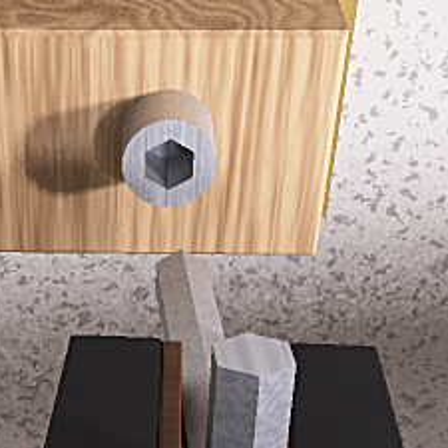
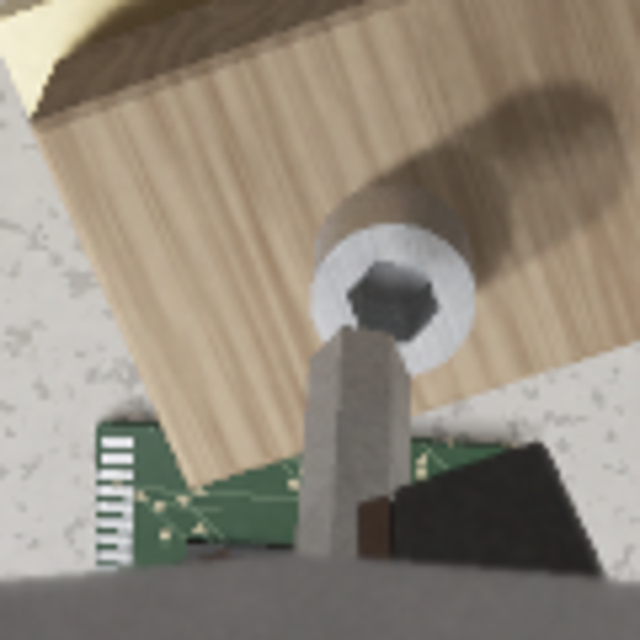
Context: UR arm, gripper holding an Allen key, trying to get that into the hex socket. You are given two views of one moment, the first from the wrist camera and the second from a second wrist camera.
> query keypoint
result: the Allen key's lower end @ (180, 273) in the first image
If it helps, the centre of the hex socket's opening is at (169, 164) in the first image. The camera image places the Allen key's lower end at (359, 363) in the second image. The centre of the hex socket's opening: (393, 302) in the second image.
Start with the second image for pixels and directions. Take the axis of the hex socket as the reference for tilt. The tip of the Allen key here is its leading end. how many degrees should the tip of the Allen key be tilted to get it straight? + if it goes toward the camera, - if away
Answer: -7°
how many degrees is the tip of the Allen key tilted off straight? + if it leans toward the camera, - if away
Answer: +7°
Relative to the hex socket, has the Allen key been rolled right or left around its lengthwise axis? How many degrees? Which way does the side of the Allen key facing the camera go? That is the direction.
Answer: 0 degrees
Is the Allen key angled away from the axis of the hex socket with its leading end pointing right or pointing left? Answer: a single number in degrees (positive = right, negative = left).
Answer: 1
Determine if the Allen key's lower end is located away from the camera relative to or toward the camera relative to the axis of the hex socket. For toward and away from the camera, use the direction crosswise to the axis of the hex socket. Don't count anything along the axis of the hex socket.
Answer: toward
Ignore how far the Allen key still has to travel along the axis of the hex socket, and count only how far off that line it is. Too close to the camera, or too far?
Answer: Too close.
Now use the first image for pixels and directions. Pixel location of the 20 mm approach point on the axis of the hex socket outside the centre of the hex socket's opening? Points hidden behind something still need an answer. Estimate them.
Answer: (173, 248)
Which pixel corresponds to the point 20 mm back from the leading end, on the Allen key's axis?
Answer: (198, 359)
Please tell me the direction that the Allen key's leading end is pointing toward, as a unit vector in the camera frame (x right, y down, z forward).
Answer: [-0.01, -0.58, 0.82]
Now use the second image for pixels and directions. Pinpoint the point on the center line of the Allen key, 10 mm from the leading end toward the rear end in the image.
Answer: (356, 448)
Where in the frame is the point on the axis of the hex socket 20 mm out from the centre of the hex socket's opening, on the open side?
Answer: (394, 420)
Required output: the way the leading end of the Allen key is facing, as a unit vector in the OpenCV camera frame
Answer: [0.01, -0.57, 0.82]
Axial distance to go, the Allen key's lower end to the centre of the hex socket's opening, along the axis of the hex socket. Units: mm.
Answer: 18.8 mm
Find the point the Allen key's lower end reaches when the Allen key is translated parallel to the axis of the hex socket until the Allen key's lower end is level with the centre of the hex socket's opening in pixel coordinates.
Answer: (361, 257)
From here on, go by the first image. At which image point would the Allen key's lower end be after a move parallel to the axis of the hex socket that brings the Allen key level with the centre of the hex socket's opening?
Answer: (175, 193)
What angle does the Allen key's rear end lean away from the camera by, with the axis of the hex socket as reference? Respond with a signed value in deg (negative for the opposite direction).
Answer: -6
